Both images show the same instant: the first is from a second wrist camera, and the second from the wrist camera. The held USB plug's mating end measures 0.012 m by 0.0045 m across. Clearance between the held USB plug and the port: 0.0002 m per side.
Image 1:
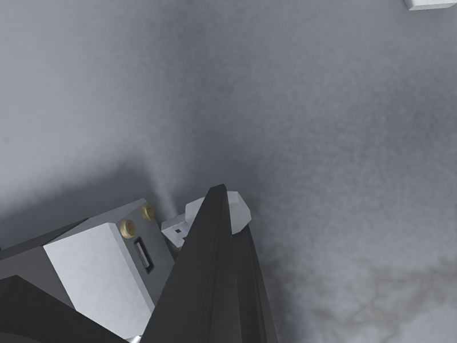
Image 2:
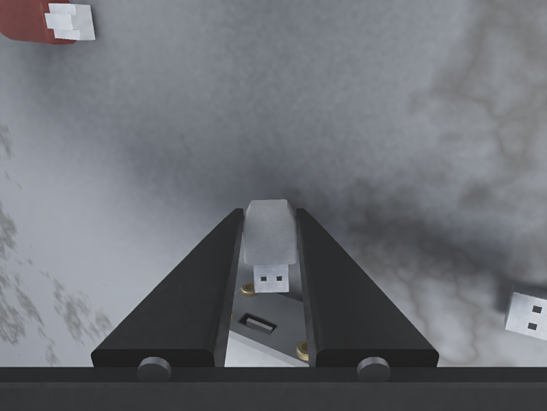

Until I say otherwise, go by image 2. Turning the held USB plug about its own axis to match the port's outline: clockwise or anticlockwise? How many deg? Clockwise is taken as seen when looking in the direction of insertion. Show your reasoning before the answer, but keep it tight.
Across its tip, its midline runs from (254, 289) to (289, 288)
Matched to the port, that would run from (257, 284) to (287, 293)
So it's rolled about 30° anticlockwise
Final answer: 30° clockwise
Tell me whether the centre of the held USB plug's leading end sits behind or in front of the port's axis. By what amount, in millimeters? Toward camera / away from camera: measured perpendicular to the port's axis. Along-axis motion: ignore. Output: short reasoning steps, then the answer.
Image 2: tip at (272, 289), port at (257, 323)
Image 1: tip at (169, 235), port at (144, 255)
Let g be the gap along the axis, d the offset away from image 2's camera, and s the offset to the right in image 2
s ≈ 5.1 mm
In image 2 it looks 11.3 mm out along the axis: 0.75 g + 0.67 d - 0.02 s = 11.3
In image 1 it looks -4.2 mm across the axis (down is positive): -0.77 d + 0.64 s = -4.2
Solving: g = 6.5 mm, d = 9.7 mm
Final answer: 9.7 mm behind
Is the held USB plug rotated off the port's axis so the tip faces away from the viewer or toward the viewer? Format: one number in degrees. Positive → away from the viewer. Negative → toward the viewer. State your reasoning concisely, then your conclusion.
If it were straight, the held USB plug would be seen about 53° from end-on
It's seen about 56° from end-on
Its rear end leans 56 - 53 = 3° away from the viewer, so its tip points toward the viewer
Final answer: -3
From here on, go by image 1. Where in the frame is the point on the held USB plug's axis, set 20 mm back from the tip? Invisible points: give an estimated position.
(214, 217)
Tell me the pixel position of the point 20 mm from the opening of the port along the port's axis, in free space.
(192, 239)
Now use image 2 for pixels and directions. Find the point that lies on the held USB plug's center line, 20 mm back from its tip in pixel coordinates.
(270, 237)
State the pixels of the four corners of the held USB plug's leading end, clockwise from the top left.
(255, 285), (288, 285), (289, 292), (254, 293)
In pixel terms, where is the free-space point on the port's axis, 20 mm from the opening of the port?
(256, 273)
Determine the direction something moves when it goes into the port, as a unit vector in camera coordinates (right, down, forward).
[0.01, 0.91, 0.41]
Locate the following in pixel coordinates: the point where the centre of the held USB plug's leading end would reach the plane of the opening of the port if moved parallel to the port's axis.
(272, 304)
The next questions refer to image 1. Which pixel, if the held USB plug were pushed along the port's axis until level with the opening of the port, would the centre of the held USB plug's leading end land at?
(155, 239)
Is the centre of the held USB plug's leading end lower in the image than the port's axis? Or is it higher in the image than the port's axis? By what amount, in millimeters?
4.0 mm higher
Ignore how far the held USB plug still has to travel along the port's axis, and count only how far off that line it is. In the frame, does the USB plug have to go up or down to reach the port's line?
It has to go down in the frame.
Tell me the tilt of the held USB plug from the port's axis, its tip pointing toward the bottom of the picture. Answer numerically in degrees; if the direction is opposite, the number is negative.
3
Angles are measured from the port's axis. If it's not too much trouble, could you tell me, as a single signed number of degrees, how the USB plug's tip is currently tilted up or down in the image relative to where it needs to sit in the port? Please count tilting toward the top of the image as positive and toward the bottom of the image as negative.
-3°
